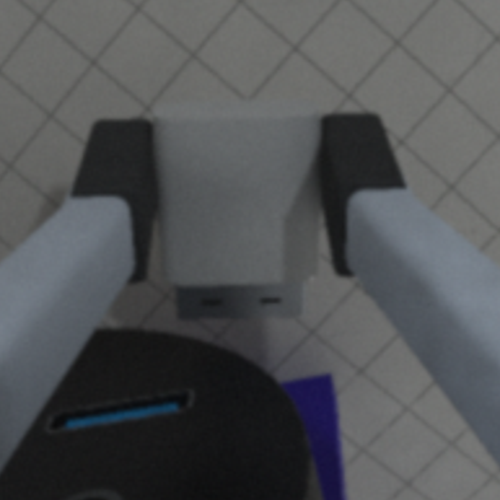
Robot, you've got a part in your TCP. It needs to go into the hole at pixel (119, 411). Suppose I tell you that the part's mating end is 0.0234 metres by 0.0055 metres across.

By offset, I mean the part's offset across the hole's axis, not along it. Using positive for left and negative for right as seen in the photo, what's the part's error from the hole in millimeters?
-24.9 mm
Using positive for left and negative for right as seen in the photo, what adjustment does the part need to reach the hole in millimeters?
+24.9 mm
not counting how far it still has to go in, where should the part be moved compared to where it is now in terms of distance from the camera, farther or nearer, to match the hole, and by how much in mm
nearer, 18.7 mm
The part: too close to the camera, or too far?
Too far
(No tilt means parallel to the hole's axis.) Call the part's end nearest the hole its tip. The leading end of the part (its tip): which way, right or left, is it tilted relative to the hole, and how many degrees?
Left, 9°
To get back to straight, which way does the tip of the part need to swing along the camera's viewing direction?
Toward the camera
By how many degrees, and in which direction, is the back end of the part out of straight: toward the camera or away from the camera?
13°, toward the camera
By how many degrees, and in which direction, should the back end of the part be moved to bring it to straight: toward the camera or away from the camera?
13°, away from the camera
